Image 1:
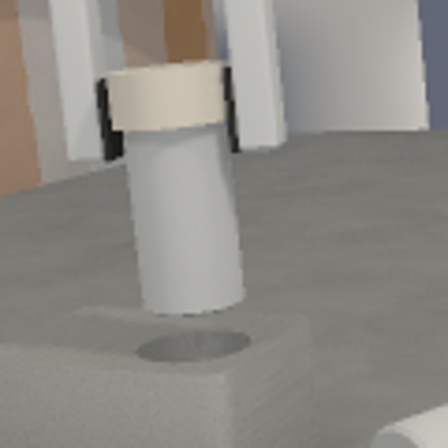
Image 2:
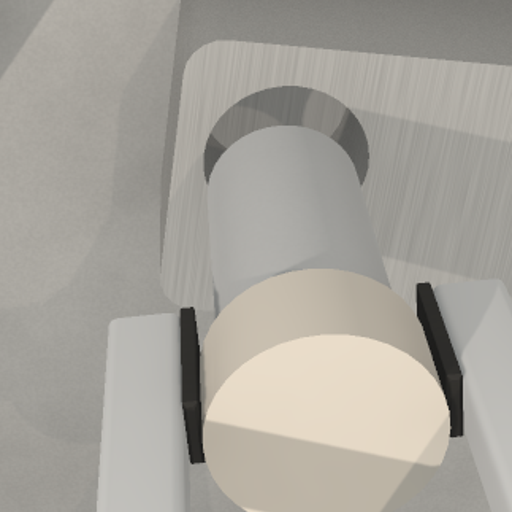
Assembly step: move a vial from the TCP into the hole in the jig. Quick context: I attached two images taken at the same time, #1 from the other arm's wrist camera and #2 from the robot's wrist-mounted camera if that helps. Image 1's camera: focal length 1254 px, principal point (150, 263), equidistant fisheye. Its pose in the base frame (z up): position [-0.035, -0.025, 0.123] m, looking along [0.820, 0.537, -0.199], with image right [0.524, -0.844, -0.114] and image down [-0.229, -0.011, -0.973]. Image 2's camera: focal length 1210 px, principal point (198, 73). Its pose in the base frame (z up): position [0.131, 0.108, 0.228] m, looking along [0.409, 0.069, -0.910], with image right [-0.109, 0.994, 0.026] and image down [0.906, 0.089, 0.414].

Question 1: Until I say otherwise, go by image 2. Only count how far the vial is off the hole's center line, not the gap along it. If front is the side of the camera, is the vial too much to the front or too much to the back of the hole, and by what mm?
Too much to the front, 0.8 mm.
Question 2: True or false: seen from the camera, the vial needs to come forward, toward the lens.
False
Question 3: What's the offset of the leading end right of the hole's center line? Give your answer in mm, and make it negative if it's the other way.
-1.6
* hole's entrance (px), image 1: (193, 345)
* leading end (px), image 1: (194, 305)
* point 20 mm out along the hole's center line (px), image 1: (185, 271)
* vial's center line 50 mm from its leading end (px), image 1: (173, 112)
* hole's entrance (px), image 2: (286, 161)
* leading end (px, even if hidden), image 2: (282, 190)
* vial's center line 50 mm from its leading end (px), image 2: (316, 377)
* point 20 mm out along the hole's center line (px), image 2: (297, 219)
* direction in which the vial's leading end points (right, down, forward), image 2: [-0.03, -0.41, 0.91]
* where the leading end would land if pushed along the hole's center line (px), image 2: (277, 159)
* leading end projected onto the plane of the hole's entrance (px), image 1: (199, 346)
